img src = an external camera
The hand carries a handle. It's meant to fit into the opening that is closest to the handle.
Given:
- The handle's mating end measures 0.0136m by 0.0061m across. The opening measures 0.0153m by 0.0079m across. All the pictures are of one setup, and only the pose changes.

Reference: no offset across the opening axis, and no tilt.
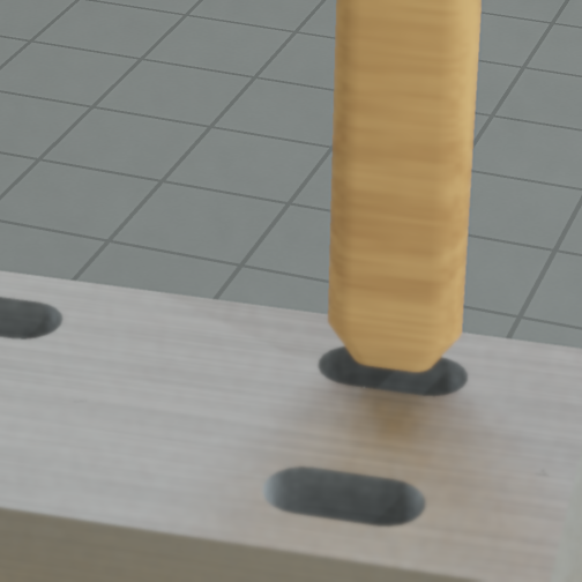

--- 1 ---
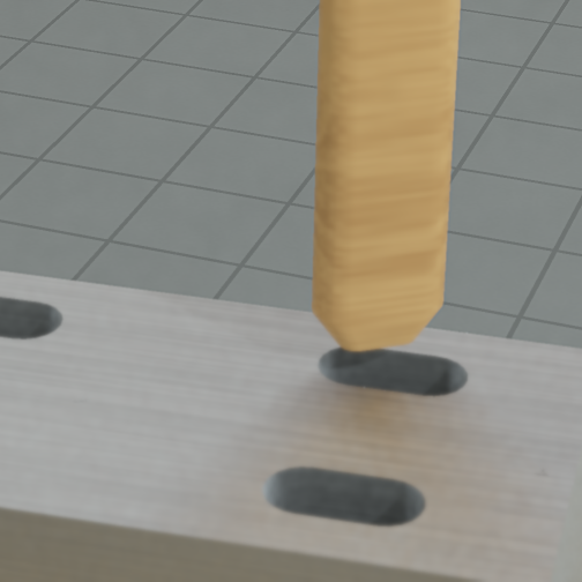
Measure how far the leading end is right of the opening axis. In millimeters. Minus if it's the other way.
-1.8
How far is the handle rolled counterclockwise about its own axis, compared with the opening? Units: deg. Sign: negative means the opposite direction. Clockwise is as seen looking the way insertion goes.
+30
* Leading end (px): [376, 339]
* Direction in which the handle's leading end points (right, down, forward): [-0.03, 0.87, 0.49]
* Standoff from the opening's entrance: 2.3 mm

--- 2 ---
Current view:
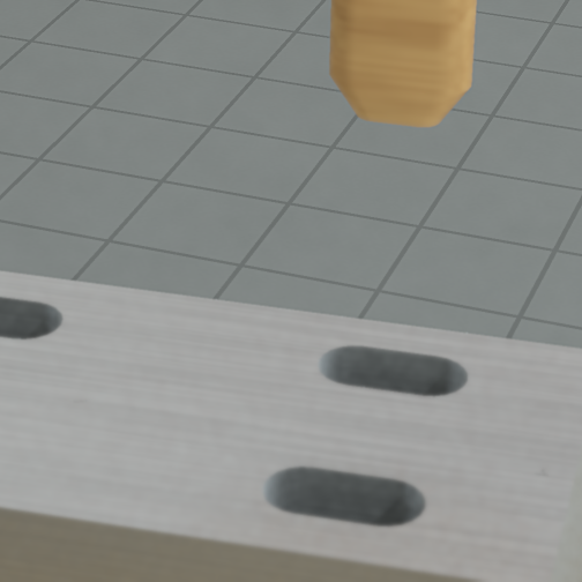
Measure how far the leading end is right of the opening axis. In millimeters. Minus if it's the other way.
-0.5
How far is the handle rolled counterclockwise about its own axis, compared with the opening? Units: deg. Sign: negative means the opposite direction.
0
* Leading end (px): [398, 116]
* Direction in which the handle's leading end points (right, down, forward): [-0.02, 0.87, 0.50]
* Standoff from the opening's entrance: 28.4 mm

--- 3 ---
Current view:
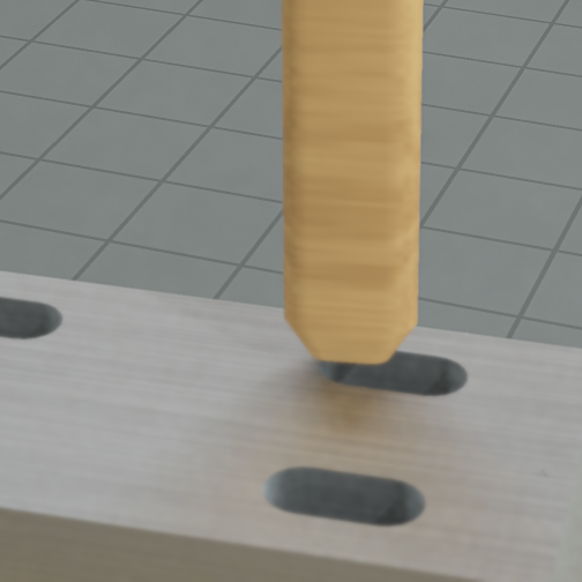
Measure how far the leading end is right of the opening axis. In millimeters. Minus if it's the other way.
-4.4
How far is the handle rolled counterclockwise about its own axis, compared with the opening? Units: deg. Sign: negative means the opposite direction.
+3
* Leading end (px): [350, 354]
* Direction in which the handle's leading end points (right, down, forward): [0.00, 0.92, 0.39]
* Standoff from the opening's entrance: 1.1 mm

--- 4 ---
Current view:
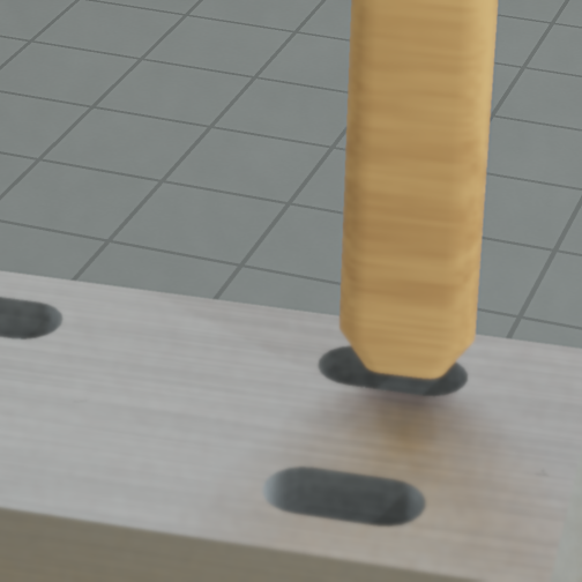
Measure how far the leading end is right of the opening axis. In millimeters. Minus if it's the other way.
+1.2
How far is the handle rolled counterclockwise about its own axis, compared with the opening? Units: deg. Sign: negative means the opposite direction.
+1
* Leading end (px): [405, 366]
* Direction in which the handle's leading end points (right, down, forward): [-0.03, 0.89, 0.46]
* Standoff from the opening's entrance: 2.0 mm
